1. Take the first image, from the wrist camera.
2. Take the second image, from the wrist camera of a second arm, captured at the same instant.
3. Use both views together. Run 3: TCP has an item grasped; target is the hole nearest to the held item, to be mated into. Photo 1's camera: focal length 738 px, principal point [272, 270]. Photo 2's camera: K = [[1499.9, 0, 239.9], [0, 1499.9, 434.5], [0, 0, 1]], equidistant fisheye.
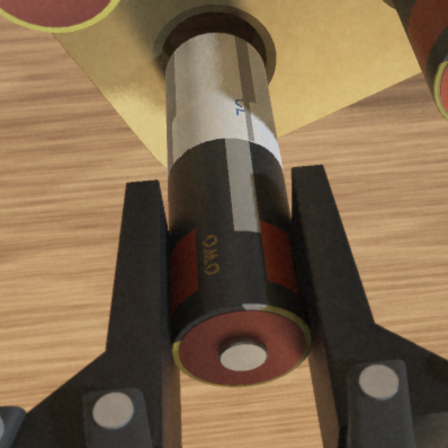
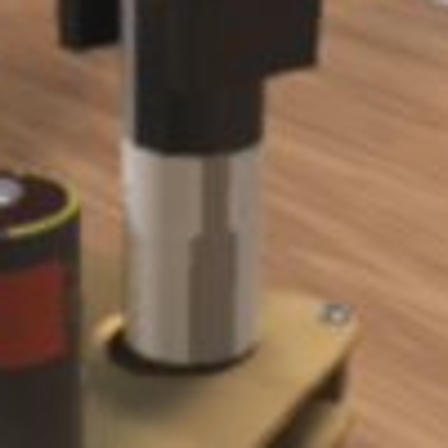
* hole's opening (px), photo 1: [214, 62]
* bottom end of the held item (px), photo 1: [215, 76]
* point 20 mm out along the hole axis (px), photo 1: [220, 122]
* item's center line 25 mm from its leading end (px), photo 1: [223, 153]
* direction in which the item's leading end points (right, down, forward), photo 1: [-0.11, -0.75, 0.65]
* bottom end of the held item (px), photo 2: [191, 334]
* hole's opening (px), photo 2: [174, 341]
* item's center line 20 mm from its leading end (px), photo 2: [192, 216]
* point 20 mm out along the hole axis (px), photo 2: [174, 222]
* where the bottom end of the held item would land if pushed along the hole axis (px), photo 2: [191, 335]
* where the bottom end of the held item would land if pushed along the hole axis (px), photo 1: [215, 76]
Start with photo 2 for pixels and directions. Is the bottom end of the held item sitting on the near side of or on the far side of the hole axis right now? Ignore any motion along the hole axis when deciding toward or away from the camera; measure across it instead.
far side
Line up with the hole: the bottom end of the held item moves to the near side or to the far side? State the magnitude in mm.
near side, 2.1 mm
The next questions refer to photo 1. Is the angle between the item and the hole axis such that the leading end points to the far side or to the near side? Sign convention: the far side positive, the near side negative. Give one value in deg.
0
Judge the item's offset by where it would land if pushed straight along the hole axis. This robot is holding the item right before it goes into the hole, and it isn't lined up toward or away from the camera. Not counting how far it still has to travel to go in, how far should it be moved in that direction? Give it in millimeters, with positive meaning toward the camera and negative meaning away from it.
+3.4 mm
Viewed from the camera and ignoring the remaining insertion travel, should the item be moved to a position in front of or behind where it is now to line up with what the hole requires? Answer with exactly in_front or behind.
in_front
